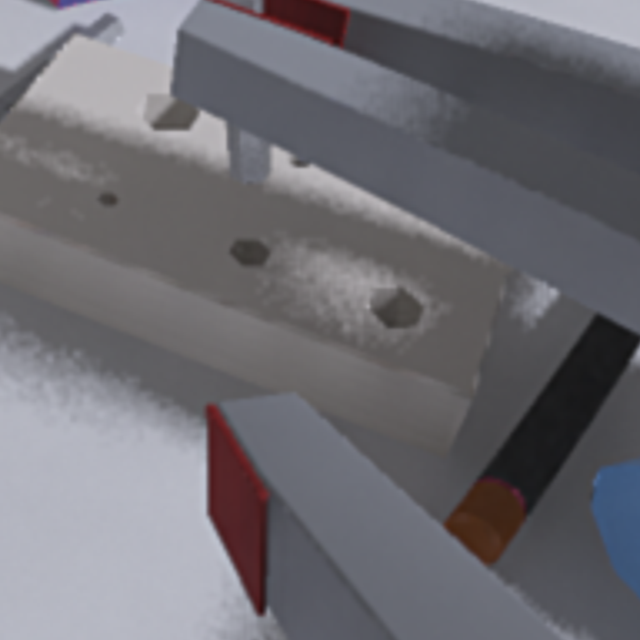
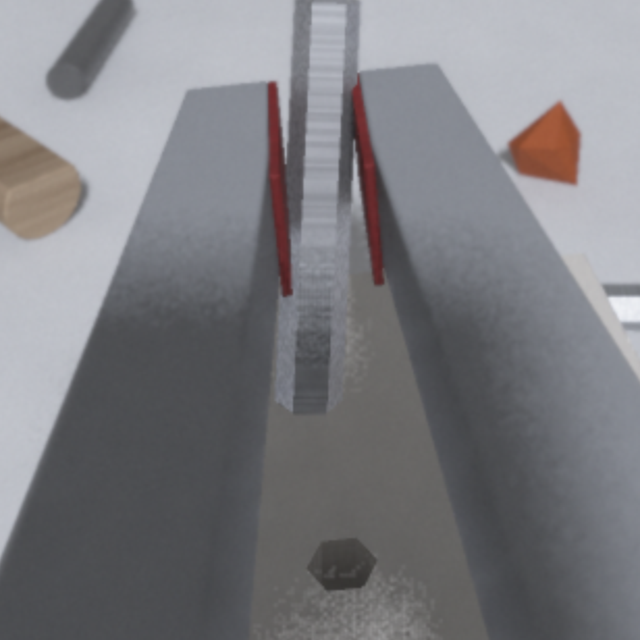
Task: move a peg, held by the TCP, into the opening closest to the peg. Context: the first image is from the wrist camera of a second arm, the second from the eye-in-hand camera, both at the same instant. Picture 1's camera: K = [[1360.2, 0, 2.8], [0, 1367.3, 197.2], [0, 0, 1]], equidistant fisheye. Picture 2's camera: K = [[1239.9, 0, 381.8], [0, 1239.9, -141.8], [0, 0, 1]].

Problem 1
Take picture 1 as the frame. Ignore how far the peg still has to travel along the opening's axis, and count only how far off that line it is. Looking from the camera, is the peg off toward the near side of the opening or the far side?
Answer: Near side
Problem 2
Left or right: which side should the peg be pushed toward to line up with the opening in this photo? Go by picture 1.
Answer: right
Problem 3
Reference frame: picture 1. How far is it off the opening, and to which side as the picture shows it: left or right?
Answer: 2.8 mm to the left
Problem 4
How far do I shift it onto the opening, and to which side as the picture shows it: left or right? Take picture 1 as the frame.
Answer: 2.8 mm to the right
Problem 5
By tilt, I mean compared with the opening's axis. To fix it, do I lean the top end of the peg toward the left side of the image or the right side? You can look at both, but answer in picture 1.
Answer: Right side
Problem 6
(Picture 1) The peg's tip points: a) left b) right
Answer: b
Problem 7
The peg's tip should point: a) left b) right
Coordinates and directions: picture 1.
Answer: a
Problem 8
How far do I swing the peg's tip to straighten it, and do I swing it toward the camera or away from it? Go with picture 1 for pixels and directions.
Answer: 8°, away from the camera
